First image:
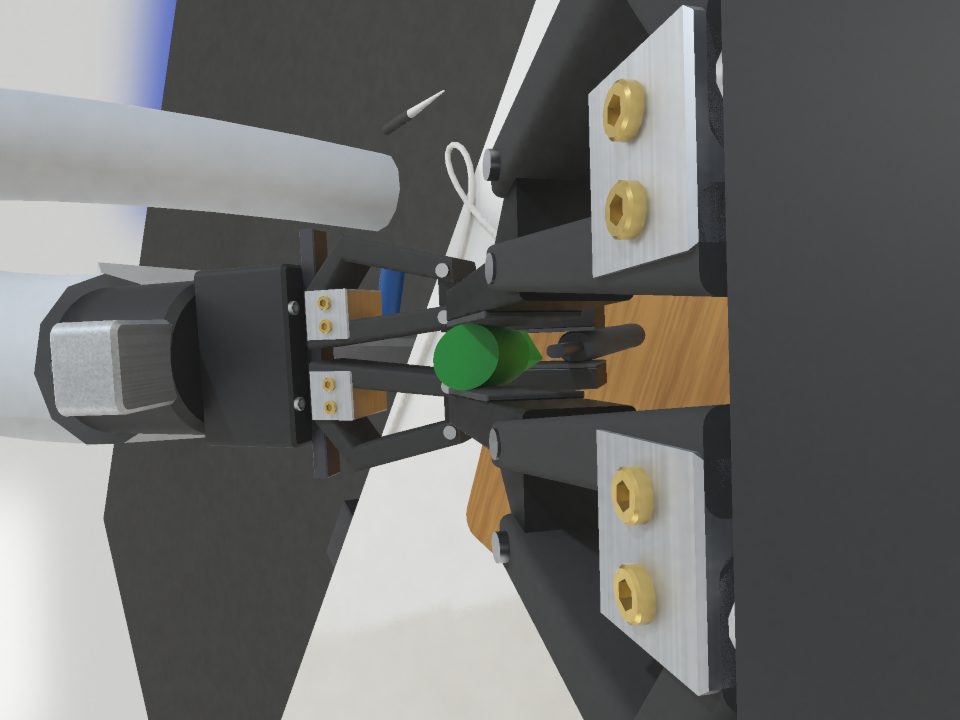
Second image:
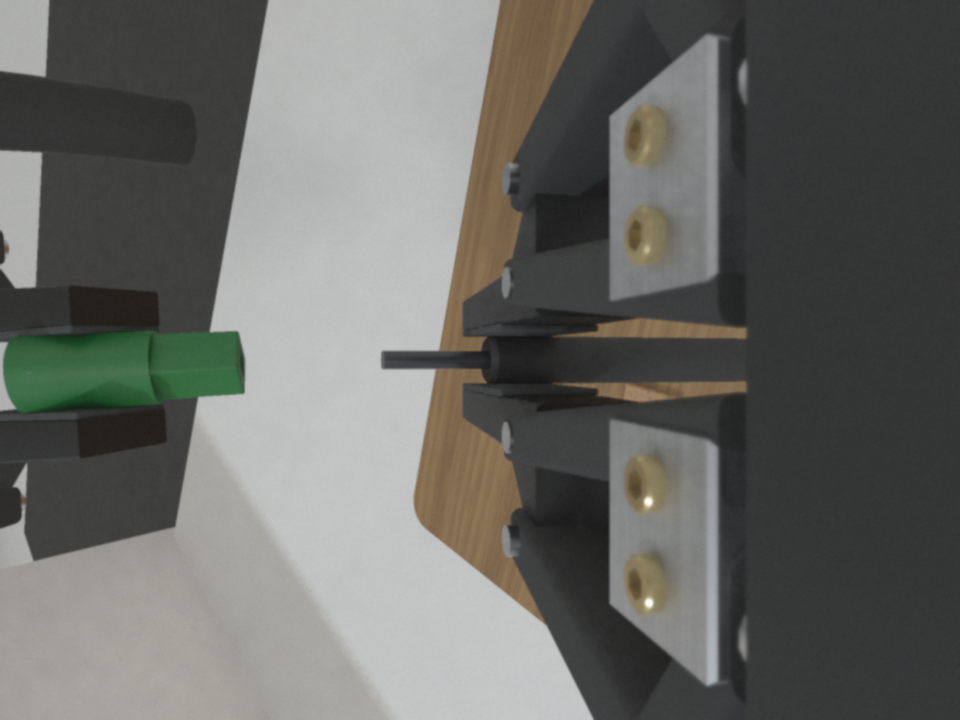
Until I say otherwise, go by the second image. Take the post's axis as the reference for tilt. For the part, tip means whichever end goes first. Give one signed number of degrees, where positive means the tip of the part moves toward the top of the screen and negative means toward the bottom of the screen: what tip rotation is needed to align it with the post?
-3
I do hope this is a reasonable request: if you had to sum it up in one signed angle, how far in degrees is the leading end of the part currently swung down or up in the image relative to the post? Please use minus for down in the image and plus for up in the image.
+3°
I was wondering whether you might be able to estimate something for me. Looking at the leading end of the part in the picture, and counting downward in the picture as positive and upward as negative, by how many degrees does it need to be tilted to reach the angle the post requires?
+3°
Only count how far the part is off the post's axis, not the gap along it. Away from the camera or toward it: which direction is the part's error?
Toward the camera.
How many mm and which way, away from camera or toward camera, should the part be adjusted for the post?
2 mm away from the camera.
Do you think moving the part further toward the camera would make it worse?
Yes
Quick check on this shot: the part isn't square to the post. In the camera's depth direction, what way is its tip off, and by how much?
Toward the camera, 3°
